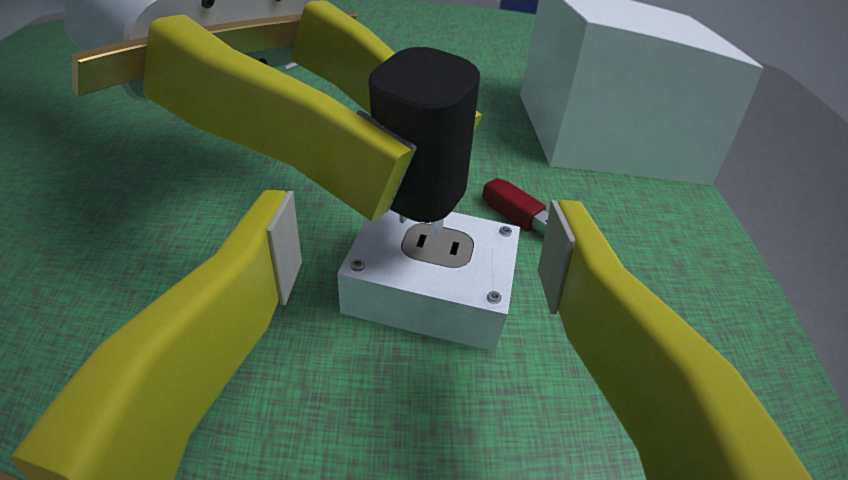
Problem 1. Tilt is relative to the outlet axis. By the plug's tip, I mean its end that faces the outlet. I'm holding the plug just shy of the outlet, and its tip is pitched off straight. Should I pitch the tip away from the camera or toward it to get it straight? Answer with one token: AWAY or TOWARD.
TOWARD
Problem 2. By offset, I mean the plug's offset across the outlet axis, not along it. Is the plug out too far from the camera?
No
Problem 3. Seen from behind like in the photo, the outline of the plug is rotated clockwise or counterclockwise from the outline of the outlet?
clockwise
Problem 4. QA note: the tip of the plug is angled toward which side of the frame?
Right
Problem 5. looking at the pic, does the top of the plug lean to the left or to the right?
left
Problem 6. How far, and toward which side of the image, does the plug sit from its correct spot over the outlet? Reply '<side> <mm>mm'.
left 6.9mm
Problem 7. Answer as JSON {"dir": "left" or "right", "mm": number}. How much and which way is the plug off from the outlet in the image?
{"dir": "left", "mm": 6.9}
